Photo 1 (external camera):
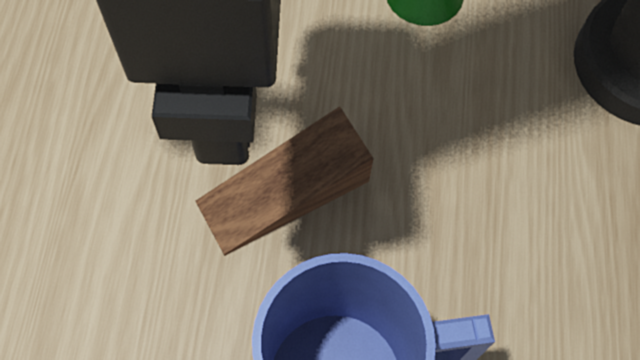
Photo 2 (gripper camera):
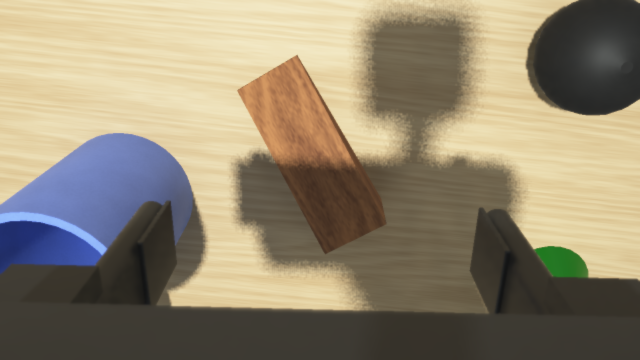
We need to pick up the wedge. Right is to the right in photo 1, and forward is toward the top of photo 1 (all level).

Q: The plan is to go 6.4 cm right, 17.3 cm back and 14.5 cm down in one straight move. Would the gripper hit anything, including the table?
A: Yes
